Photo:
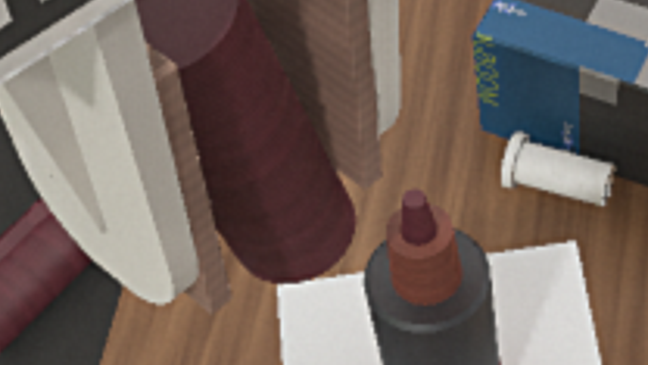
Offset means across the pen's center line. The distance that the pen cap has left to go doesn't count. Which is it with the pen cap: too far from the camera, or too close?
Too close to the camera, 3.3 mm.
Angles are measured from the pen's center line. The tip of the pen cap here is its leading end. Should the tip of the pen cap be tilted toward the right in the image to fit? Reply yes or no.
no
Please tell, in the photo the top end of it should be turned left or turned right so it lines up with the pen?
right
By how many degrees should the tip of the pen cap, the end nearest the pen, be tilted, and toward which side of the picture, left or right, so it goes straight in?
7.5° to the left
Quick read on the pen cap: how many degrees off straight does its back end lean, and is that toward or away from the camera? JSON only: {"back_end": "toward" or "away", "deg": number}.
{"back_end": "toward", "deg": 4.7}
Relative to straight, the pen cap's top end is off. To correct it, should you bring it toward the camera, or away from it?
away
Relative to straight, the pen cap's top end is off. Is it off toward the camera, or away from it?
toward
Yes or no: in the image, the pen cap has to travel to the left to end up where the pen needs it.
No
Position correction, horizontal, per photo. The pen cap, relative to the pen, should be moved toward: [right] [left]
Right
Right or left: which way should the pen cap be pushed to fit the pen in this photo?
It should be pushed to the right.
